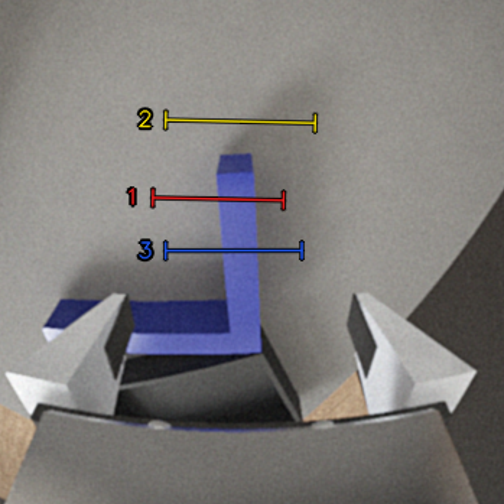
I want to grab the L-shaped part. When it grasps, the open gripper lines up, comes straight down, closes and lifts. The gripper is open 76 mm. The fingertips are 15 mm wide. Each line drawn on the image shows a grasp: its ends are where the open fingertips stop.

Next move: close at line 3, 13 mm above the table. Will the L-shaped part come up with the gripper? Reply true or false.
true
